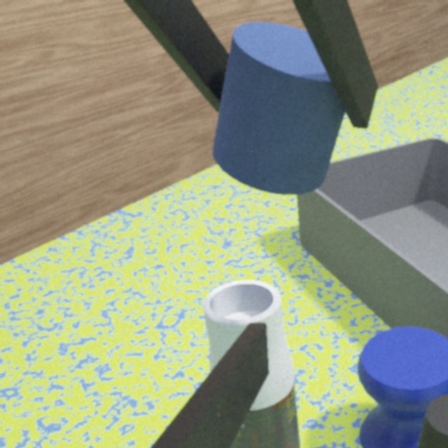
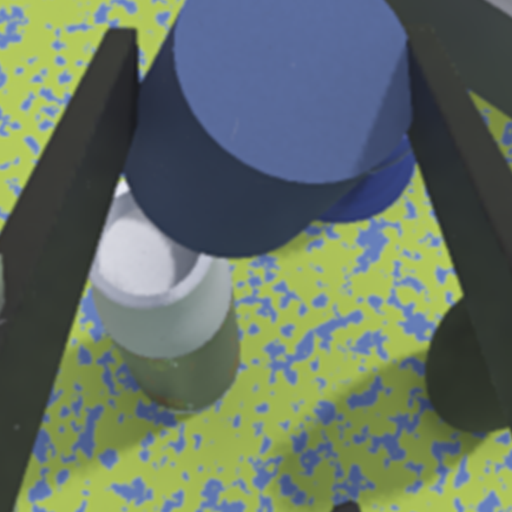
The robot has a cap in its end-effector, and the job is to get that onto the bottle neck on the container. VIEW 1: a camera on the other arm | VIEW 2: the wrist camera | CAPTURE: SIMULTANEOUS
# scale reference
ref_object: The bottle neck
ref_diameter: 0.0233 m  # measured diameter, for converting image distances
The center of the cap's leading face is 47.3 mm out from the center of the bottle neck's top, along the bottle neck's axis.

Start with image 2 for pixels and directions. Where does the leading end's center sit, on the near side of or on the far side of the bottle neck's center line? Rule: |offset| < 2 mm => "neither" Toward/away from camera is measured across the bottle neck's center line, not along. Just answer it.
Near side
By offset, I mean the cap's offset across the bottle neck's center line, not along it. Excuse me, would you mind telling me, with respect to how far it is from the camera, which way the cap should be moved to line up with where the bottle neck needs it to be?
Farther from the camera
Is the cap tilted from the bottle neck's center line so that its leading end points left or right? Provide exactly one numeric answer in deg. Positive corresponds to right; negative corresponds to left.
-18
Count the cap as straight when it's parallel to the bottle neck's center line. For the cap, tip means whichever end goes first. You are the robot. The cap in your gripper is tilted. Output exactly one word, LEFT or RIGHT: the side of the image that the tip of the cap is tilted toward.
LEFT
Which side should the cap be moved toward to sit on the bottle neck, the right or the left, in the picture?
left
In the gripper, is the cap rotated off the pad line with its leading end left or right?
Left
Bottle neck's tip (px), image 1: [241, 300]
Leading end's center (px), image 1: [270, 162]
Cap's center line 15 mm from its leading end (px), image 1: [283, 109]
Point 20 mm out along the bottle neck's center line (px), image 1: [233, 243]
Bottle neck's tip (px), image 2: [147, 239]
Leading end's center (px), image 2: [225, 153]
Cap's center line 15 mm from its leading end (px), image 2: [259, 110]
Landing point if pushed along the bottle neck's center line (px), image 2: [235, 253]
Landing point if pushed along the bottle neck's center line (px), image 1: [284, 314]
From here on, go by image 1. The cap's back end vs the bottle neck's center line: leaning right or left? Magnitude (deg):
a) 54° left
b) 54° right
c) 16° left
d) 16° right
d
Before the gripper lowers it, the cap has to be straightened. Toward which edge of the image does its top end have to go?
Left
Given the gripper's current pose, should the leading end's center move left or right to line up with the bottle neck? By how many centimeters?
Left, 1.20 cm
